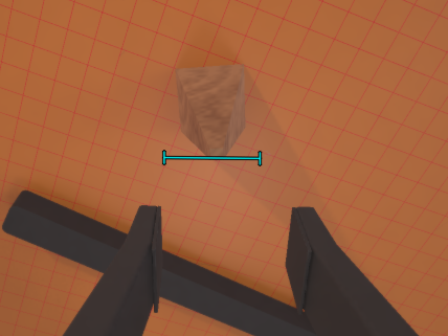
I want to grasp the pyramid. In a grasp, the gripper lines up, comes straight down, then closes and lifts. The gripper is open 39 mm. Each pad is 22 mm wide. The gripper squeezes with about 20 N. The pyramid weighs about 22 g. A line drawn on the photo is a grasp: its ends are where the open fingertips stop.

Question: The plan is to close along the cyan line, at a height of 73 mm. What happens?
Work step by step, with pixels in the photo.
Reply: Open fingertips: [164, 157] and [259, 158]
Way in: clear.
Between the pads: nothing. They close 4 mm short of it.
Answer: The fingers miss it, and close on air.
